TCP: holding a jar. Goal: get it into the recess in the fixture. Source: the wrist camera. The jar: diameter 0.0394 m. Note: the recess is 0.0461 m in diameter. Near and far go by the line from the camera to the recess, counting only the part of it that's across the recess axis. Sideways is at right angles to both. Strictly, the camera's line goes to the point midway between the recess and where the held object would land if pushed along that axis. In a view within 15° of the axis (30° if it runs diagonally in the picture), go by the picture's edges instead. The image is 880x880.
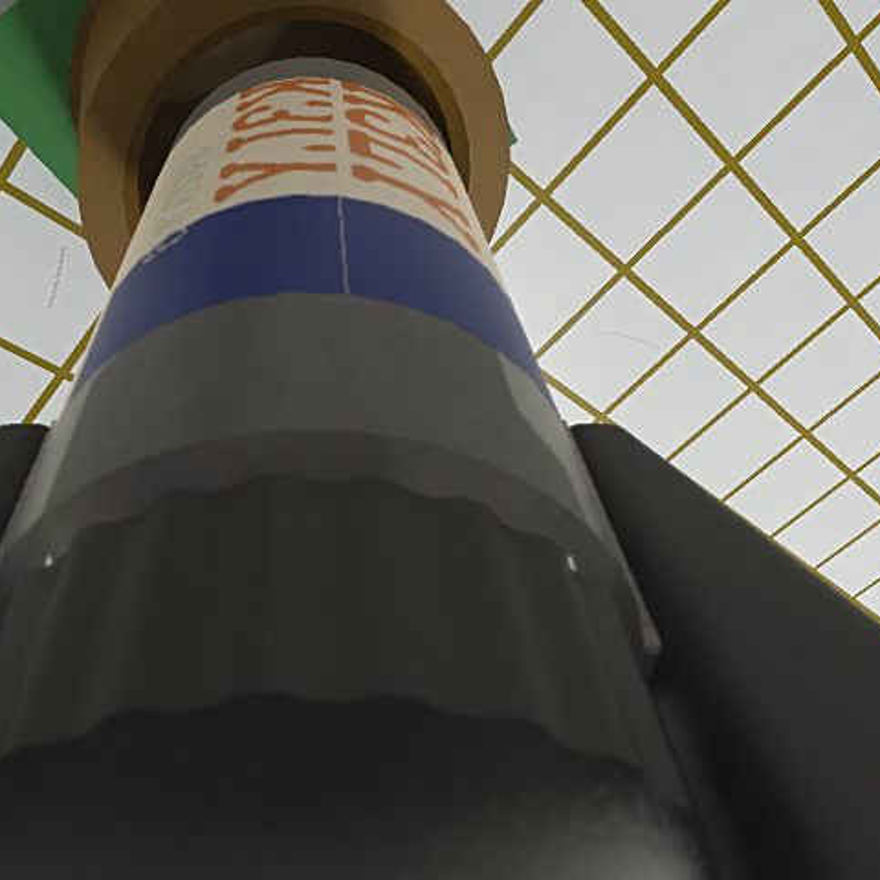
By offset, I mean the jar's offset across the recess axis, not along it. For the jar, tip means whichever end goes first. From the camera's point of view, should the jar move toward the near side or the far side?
Toward the far side.
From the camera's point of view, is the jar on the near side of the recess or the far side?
The near side.
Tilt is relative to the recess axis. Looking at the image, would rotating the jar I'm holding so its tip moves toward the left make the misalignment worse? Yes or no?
No
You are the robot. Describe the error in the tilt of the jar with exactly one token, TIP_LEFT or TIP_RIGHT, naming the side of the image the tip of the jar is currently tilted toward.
TIP_RIGHT
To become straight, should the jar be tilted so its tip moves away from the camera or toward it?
It should be tilted so its tip moves toward the camera.
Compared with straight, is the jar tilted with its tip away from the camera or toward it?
It's tilted with its tip away from the camera.
